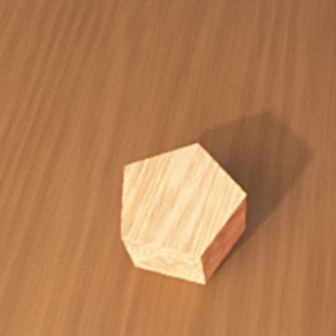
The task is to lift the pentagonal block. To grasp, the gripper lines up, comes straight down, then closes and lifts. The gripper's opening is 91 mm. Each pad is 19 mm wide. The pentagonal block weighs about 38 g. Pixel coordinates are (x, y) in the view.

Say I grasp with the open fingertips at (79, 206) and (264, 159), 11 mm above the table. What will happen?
It's held firmly, and lifts cleanly.
